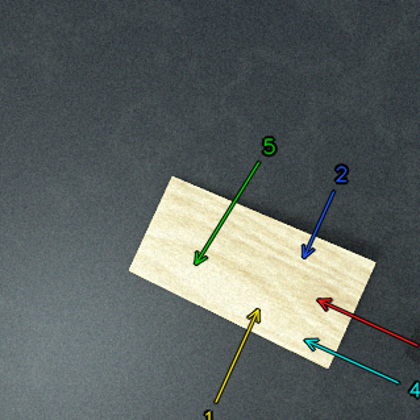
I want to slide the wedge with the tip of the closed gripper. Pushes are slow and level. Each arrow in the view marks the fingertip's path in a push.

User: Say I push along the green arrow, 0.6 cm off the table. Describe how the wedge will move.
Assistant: It slides, and turns counterclockwise by about 35° (seen from above).
